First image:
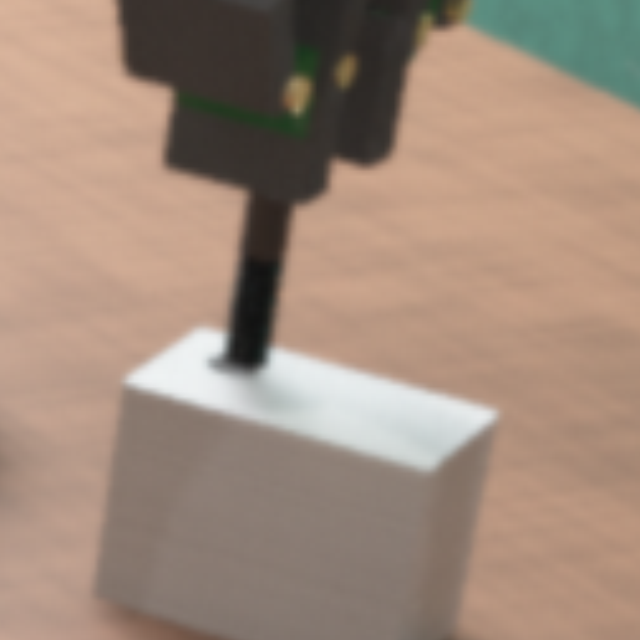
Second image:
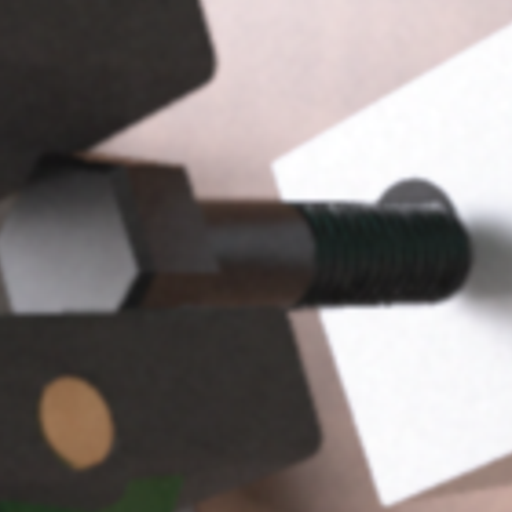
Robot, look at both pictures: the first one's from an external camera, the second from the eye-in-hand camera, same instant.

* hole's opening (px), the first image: (233, 365)
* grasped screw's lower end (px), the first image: (245, 361)
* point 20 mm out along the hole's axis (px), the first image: (252, 246)
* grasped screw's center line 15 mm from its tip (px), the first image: (259, 271)
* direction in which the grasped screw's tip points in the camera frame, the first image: [-0.06, 0.88, 0.47]
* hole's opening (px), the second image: (413, 236)
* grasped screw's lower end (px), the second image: (433, 254)
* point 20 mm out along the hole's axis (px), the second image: (238, 237)
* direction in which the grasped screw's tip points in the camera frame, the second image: [0.62, -0.01, 0.78]
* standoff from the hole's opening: 2.3 mm
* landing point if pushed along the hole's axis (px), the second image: (451, 253)
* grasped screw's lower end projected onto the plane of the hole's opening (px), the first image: (243, 374)

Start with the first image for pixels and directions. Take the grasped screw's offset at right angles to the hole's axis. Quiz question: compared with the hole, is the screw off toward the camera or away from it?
Toward it

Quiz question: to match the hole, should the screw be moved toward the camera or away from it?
Away from it

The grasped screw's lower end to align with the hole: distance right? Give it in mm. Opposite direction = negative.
-1.7

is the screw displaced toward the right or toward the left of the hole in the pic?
toward the right
